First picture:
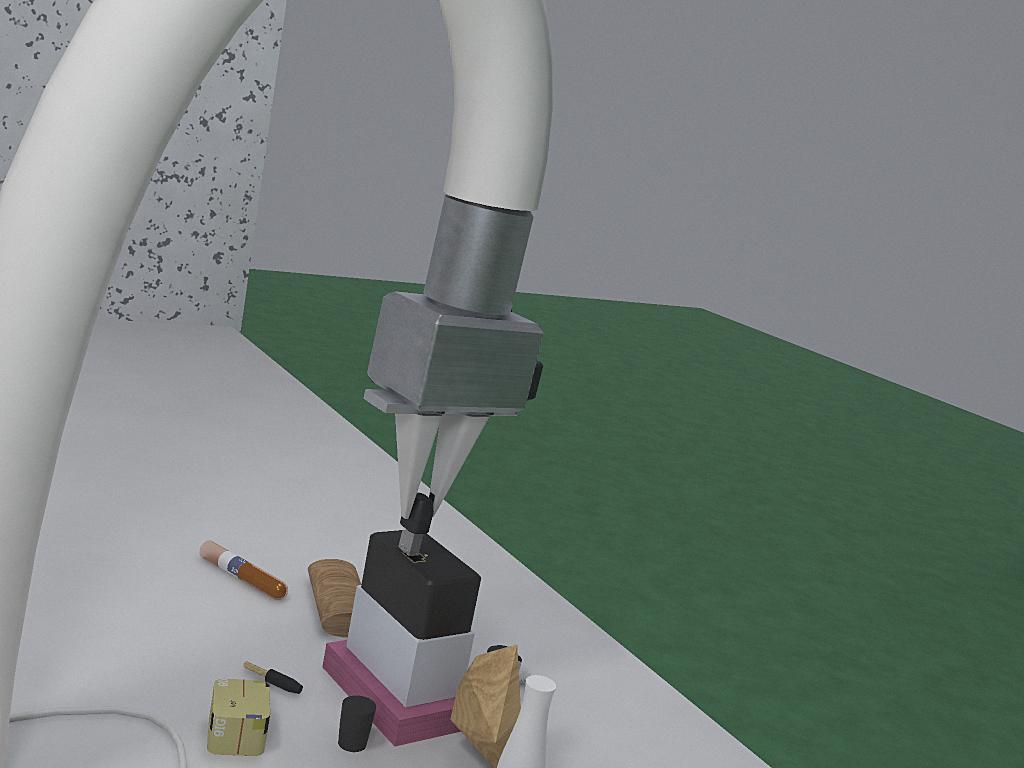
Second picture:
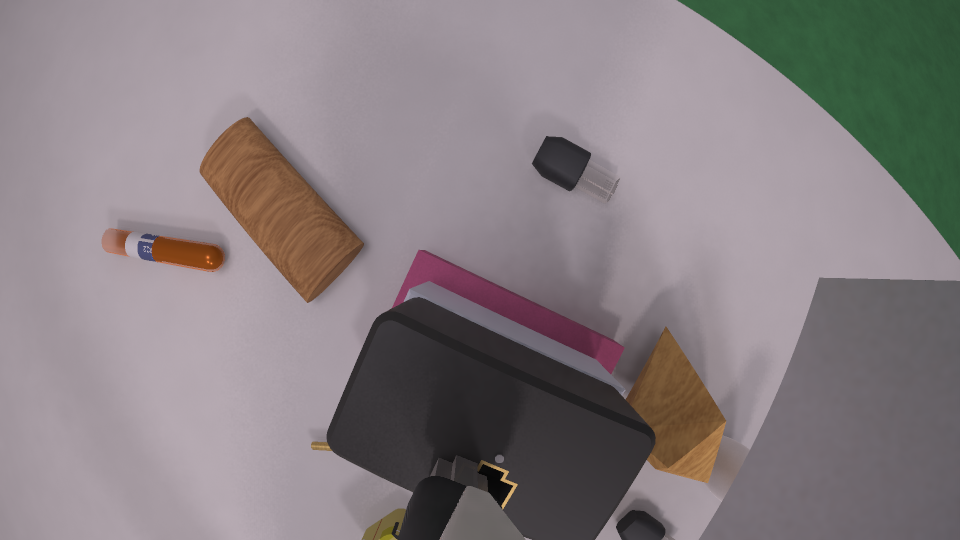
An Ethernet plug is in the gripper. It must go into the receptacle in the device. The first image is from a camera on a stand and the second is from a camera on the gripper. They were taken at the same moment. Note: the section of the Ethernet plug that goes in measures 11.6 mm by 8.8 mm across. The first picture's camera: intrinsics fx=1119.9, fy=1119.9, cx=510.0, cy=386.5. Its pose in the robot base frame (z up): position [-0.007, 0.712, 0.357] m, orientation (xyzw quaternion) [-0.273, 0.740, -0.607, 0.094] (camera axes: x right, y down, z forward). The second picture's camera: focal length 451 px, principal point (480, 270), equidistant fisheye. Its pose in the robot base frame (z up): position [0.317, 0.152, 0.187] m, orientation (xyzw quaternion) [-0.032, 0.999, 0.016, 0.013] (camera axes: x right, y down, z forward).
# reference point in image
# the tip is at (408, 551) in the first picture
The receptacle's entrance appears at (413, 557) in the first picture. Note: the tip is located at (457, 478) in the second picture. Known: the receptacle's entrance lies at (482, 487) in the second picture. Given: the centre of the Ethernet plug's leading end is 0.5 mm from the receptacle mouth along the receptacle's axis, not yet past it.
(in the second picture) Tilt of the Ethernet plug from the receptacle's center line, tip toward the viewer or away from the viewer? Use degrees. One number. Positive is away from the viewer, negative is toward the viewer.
+3
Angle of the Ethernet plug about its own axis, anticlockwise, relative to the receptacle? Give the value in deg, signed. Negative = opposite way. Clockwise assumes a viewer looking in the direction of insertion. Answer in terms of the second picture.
+2
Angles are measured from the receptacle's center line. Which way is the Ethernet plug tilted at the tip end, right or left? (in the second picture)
Left
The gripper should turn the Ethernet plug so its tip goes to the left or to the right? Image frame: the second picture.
So the tip goes to the right.
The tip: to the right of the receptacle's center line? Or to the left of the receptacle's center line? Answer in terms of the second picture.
left
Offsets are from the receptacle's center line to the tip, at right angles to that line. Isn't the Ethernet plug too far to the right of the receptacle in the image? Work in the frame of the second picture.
No
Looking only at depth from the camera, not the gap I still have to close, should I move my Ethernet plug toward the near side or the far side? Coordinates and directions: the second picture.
Toward the far side.
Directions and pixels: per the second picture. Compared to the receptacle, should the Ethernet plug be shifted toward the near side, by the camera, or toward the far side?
Toward the far side, 2.0 mm.
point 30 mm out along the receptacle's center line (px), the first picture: (422, 509)
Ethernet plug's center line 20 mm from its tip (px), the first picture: (415, 520)
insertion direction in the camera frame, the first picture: [-0.19, 0.95, 0.24]
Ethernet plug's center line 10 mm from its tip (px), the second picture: (455, 499)
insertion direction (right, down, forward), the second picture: [0.03, -0.03, 1.00]
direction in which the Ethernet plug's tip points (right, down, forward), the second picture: [-0.01, 0.01, 1.00]
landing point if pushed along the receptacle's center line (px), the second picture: (457, 477)
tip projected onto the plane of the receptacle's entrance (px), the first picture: (407, 552)
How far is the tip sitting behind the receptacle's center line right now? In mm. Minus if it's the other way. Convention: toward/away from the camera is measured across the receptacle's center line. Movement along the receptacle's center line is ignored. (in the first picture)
+5.0
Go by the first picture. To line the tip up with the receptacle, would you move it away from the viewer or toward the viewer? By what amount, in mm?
toward, 5.0 mm
